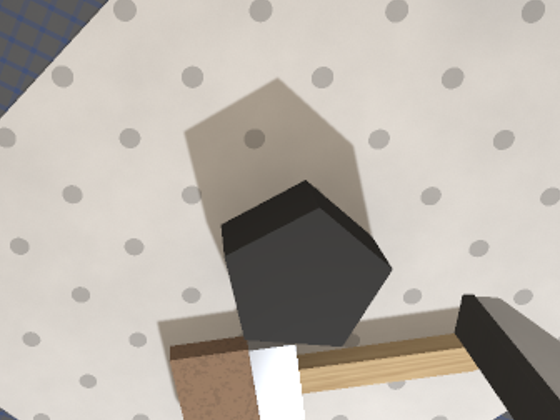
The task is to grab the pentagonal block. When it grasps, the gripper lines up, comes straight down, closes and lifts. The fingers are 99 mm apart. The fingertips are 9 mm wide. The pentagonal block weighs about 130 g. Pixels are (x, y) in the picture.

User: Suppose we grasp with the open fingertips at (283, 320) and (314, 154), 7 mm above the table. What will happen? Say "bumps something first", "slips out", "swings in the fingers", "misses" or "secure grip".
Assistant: secure grip
